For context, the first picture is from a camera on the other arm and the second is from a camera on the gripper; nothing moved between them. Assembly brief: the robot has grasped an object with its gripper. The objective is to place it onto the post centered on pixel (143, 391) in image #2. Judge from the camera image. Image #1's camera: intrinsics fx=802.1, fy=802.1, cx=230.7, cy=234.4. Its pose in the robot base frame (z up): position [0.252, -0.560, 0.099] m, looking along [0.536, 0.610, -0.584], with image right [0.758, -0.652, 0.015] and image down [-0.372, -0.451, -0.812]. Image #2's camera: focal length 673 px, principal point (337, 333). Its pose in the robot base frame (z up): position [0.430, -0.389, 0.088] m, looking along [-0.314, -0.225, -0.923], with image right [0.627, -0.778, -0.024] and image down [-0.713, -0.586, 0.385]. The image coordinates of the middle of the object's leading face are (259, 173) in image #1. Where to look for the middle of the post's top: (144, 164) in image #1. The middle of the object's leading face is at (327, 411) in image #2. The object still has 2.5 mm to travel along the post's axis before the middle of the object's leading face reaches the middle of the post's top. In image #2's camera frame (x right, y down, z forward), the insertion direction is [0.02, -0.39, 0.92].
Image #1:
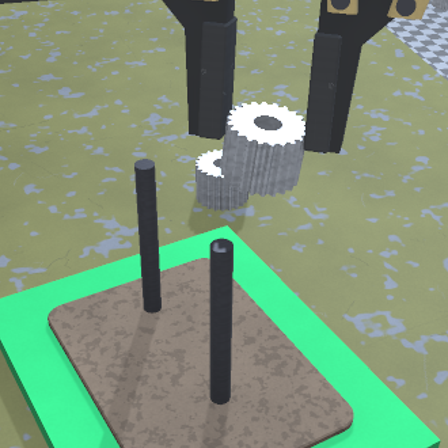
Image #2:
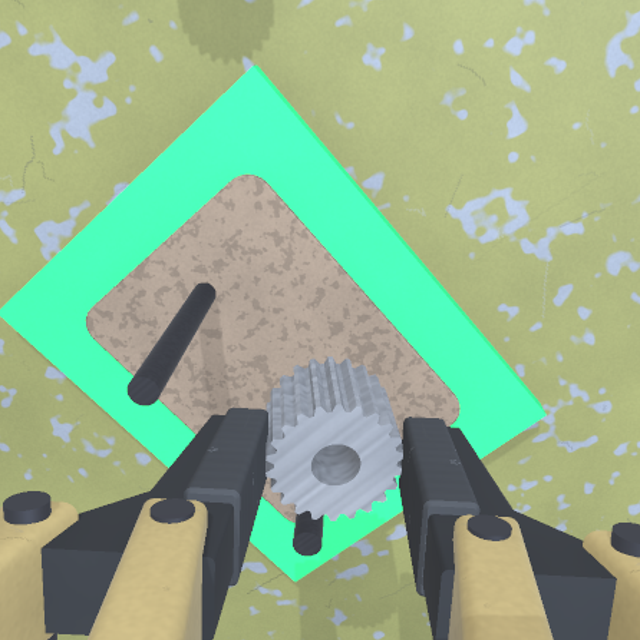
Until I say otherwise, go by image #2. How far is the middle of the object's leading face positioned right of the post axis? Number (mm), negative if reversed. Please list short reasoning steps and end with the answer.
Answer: Leading end at (327, 411), post at (143, 391)
Gap along the axis ≈ 2.5 mm
Pushed straight on, it lands at (328, 405)
Its miss has a component of 179.4 px right
Scale that way ≈ 5.59 px/mm
Offset = 179.4 / 5.59 = 32.1 mm
So: 32.1
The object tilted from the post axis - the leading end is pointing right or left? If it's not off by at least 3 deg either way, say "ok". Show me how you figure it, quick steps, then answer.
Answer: Leading end at (327, 411)
10 mm back along its center line: (332, 443)
If it were straight, that would be at (325, 441)
The difference has a component of 7.2 px right
At about 6.07 px/mm, that's 7.2 / 6.07 = 1.2 mm
Its rear end leans asin(1.2 / 10) = 7° that way, so its leading end points left
So: left
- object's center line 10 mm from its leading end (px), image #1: (264, 142)
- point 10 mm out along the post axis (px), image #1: (142, 133)
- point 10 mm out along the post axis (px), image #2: (125, 419)
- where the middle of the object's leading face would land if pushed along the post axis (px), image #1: (258, 181)
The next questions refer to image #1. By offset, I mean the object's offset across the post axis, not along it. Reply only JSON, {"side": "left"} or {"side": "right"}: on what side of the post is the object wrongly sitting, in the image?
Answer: {"side": "right"}
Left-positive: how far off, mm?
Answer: -32.0 mm
